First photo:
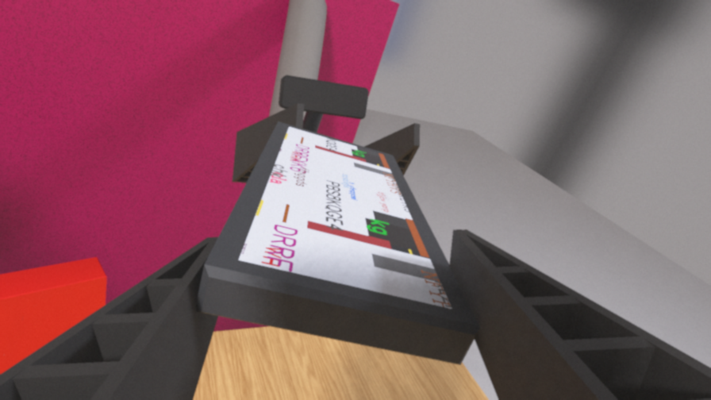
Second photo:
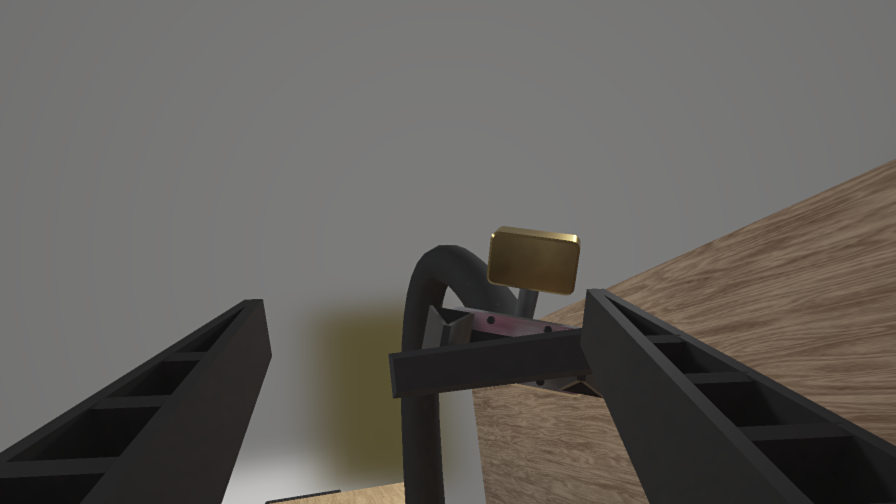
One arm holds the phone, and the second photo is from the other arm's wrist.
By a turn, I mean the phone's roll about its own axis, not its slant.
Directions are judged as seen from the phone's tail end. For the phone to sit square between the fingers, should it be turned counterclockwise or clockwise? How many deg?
Counterclockwise, 18°
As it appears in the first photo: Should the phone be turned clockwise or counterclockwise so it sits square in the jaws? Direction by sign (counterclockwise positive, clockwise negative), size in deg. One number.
18
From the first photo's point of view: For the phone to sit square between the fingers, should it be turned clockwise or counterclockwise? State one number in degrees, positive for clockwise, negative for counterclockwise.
-18
